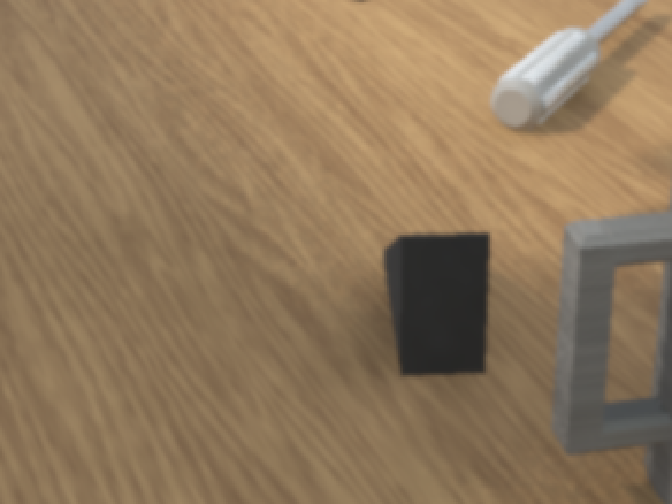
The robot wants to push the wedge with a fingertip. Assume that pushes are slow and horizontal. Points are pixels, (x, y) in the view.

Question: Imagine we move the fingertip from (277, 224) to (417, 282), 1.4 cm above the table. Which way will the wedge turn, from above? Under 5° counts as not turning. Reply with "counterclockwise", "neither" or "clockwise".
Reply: clockwise
